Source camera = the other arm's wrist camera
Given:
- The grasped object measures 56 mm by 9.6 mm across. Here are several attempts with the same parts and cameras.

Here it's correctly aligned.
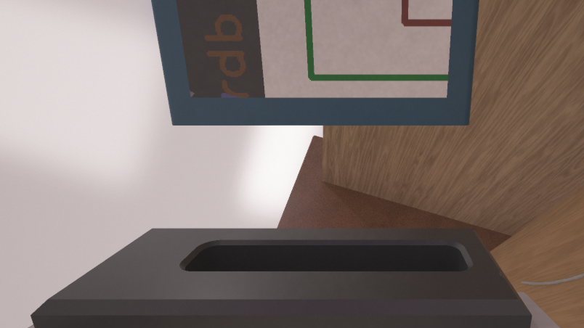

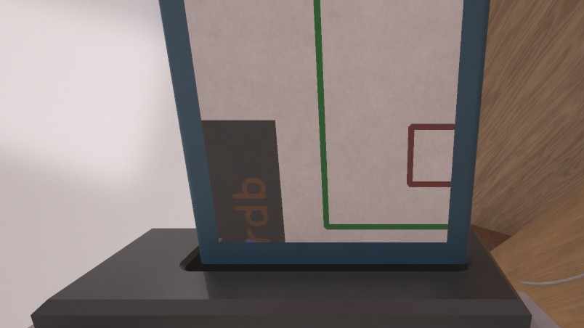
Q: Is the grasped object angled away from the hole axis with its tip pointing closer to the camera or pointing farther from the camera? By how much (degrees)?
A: 0 degrees
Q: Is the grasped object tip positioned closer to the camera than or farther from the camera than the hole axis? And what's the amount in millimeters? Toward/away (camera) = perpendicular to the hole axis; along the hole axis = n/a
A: Closer, 1 mm
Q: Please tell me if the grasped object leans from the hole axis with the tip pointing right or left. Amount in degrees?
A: 0 degrees
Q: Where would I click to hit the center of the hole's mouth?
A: (328, 254)
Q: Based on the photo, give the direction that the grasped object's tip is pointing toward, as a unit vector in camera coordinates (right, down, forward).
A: [0.00, 0.95, 0.32]

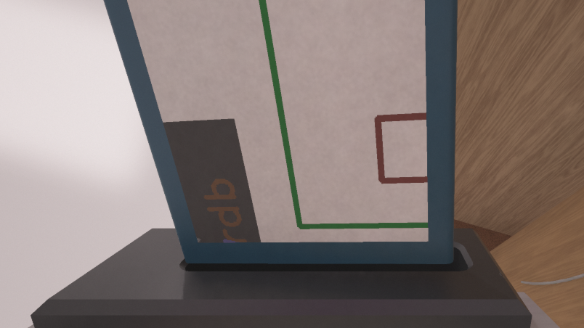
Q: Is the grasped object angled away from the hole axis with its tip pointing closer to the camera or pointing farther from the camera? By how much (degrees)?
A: Farther, 4 degrees
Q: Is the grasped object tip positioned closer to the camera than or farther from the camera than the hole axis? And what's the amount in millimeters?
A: Closer, 3 mm
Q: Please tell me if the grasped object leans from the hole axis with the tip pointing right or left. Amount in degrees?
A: Right, 5 degrees
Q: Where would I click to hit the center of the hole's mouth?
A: (328, 254)
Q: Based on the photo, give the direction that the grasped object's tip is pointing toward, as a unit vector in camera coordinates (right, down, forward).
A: [0.07, 0.91, 0.40]

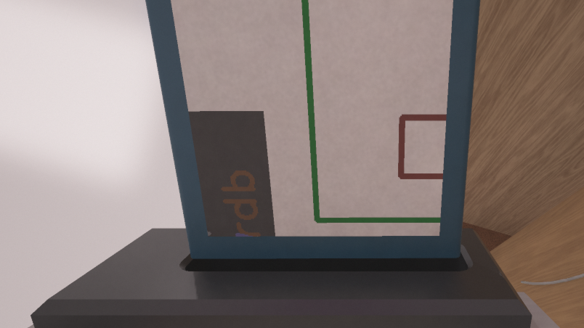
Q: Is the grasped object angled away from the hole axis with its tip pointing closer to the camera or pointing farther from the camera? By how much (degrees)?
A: 0 degrees
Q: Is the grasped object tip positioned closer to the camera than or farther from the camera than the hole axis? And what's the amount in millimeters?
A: Closer, 1 mm
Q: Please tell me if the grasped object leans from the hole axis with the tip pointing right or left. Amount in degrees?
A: 0 degrees
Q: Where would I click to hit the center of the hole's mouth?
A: (328, 254)
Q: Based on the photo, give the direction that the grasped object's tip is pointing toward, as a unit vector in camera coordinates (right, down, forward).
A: [0.00, 0.95, 0.32]

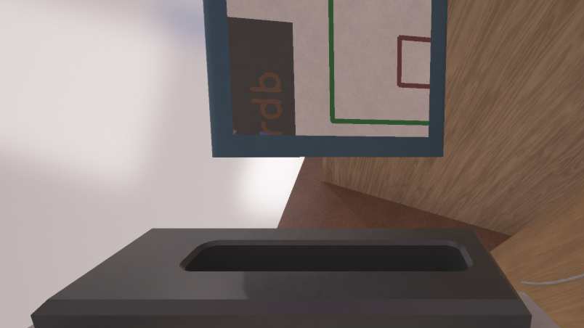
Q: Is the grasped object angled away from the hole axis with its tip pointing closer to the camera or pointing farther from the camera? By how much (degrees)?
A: Closer, 10 degrees
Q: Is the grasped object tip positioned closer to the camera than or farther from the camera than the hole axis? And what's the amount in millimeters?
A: Farther, 17 mm
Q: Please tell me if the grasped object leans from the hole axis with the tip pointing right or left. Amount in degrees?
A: Left, 1 degree
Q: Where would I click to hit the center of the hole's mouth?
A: (328, 254)
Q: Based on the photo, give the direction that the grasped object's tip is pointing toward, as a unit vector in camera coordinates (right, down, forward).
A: [0.00, 0.99, 0.15]

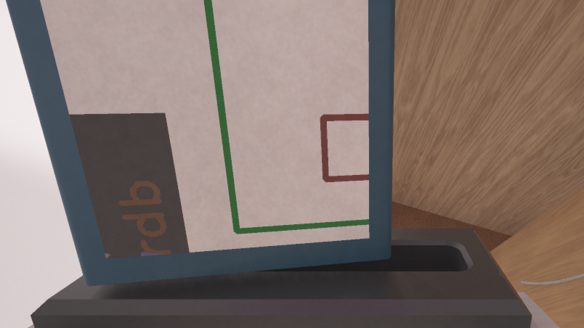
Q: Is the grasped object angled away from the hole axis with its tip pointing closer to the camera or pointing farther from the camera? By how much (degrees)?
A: 0 degrees
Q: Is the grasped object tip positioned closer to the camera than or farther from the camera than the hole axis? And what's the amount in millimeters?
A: Closer, 4 mm
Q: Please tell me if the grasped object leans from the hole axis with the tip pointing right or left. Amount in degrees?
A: 0 degrees
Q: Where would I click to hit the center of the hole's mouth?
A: (328, 254)
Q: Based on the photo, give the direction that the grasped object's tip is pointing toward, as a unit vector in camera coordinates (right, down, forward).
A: [0.00, 0.95, 0.32]

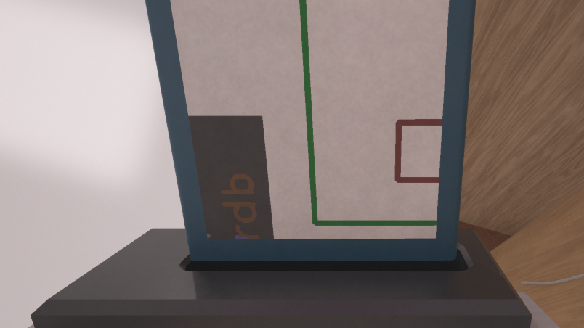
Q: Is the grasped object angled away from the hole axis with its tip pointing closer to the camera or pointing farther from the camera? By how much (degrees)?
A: 0 degrees
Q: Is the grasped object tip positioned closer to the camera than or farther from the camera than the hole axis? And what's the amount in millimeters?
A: Closer, 1 mm
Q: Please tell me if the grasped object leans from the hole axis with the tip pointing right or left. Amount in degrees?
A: 0 degrees
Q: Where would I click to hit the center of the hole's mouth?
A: (328, 254)
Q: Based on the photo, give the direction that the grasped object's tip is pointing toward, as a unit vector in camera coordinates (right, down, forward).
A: [0.00, 0.95, 0.32]

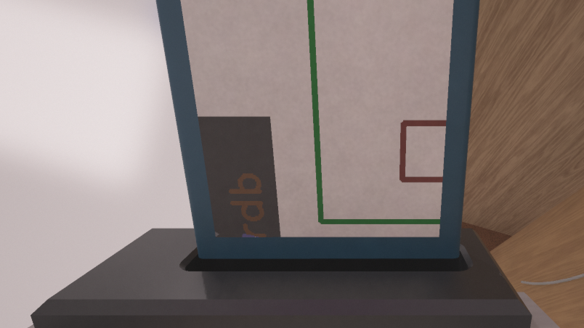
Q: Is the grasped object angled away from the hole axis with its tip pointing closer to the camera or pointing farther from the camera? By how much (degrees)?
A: 0 degrees
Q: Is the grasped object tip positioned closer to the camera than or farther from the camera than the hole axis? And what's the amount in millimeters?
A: Farther, 1 mm
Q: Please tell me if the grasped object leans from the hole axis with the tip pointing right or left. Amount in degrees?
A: 0 degrees
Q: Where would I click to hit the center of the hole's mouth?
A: (328, 254)
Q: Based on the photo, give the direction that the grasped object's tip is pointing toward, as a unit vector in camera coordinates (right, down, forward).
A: [0.00, 0.95, 0.32]
